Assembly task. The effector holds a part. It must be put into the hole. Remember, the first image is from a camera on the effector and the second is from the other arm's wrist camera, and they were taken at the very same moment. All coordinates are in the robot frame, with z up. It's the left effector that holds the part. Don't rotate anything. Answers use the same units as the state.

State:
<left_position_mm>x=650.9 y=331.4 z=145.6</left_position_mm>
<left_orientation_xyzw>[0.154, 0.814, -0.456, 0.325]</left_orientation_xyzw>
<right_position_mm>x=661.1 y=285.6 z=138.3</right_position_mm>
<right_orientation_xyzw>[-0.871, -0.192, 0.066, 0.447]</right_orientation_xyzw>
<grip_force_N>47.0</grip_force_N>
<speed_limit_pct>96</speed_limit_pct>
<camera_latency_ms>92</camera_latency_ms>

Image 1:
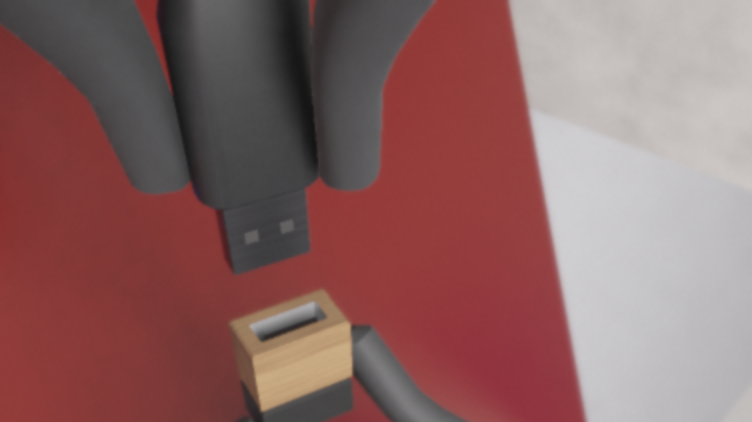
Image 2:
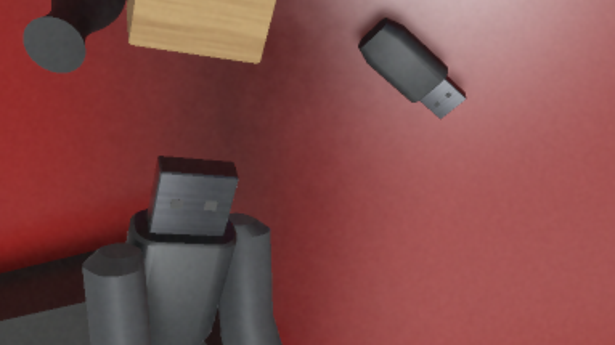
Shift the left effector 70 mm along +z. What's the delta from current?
x=0.0 y=0.0 z=70.0
